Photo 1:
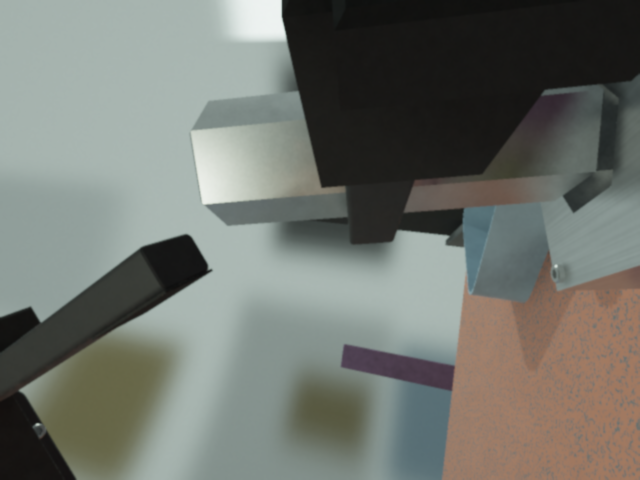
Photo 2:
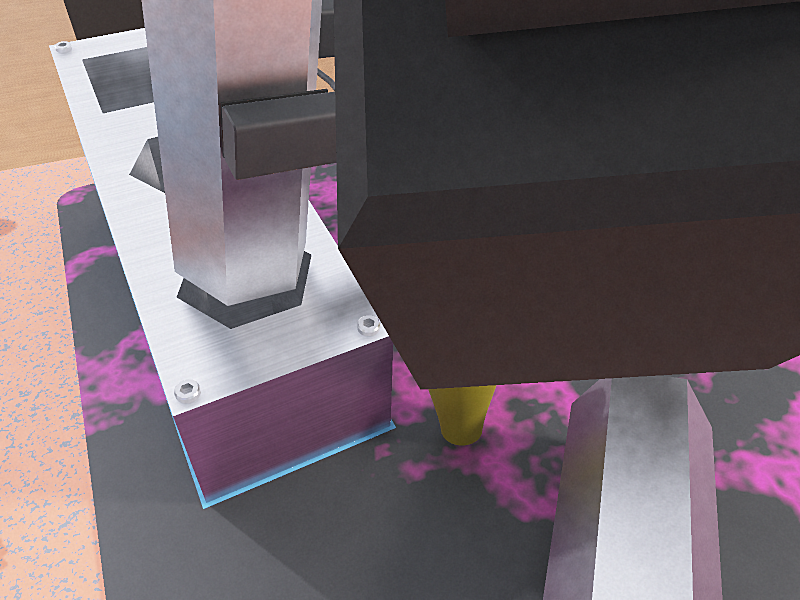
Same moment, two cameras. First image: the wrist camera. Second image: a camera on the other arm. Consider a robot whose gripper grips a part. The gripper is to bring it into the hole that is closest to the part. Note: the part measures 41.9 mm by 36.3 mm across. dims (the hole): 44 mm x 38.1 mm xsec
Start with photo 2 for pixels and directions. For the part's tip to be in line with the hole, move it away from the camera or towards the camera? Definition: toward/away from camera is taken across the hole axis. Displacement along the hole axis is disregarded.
Towards
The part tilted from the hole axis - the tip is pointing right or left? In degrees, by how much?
7° left
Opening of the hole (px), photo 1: (577, 144)
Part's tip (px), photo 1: (562, 134)
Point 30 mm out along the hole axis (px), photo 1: (474, 154)
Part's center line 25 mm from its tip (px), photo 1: (480, 142)
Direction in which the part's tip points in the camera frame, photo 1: [0.99, -0.07, -0.09]
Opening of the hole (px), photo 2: (246, 275)
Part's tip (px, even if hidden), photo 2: (242, 258)
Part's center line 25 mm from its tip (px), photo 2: (241, 196)
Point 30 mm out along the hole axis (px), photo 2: (232, 201)
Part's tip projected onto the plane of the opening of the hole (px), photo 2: (244, 267)
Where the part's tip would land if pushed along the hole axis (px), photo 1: (576, 132)
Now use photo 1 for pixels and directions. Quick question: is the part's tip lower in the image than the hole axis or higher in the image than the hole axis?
Higher
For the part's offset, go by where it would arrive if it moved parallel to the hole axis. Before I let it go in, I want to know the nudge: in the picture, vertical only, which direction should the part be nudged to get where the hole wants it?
Down
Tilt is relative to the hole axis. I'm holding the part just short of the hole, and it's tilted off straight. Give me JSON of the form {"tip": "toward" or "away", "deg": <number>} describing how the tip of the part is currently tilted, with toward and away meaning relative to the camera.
{"tip": "away", "deg": 7}
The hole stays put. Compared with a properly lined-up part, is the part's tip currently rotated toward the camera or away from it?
The tip is rotated 7° away from the camera.
